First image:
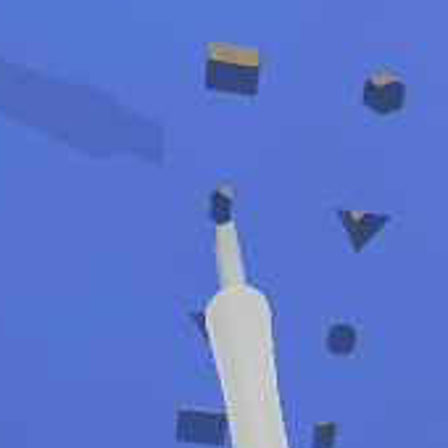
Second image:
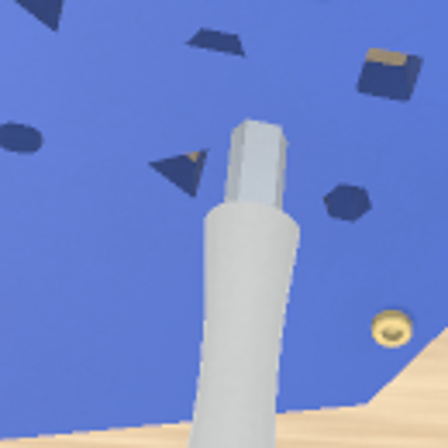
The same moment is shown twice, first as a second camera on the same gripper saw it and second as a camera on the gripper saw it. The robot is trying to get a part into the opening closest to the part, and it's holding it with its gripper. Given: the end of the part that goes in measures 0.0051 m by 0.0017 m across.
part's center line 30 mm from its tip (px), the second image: [236, 396]
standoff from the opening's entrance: 12.3 mm
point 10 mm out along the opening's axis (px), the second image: [217, 100]
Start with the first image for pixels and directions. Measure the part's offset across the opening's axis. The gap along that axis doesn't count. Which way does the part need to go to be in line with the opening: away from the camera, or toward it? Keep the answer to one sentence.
It needs to go away from the camera.
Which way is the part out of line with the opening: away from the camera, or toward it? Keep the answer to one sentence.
It is out of line toward the camera.
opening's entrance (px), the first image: [220, 206]
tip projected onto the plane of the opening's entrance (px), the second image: [259, 54]
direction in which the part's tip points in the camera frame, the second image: [0.17, -0.60, 0.78]
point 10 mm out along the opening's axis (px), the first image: [216, 258]
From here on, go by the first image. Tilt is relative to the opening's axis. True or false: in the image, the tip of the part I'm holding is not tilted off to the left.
False
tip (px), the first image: [223, 238]
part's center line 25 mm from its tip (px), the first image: [253, 407]
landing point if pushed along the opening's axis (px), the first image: [229, 174]
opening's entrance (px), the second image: [217, 41]
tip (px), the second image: [261, 128]
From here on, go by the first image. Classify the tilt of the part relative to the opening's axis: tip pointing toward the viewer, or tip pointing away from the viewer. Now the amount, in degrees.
toward, 3°
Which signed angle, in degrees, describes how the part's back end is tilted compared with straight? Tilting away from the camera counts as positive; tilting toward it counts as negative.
+3°
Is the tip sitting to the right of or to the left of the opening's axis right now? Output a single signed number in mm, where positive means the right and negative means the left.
0.6
